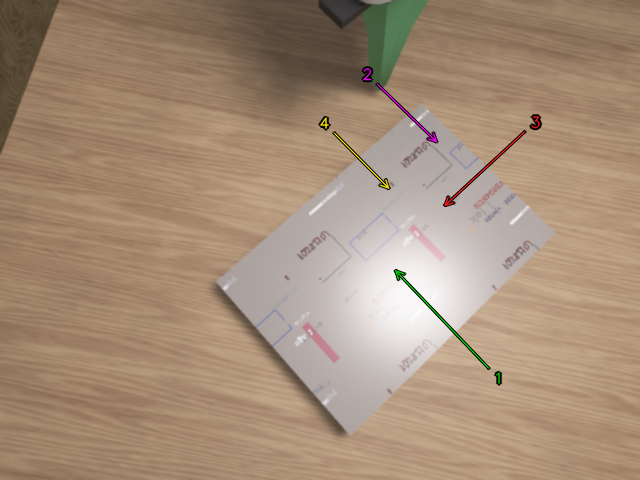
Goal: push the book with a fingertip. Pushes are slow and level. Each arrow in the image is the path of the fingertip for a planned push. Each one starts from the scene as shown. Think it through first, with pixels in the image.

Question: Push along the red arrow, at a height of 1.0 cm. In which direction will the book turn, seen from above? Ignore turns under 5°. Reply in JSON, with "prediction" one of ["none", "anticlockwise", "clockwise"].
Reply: Center of mass: (386, 259)
Path: (524, 131) to (445, 205)
The line of the push goes through the center of mass.
That leaves almost no lever to turn it.
Answer: {"prediction": "none"}

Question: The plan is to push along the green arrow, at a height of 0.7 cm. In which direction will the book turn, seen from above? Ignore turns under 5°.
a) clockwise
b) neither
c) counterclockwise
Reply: Center of mass: (386, 259)
Path: (488, 368) to (395, 271)
The line of the push goes through the center of mass.
That leaves almost no lever to turn it.
Answer: b
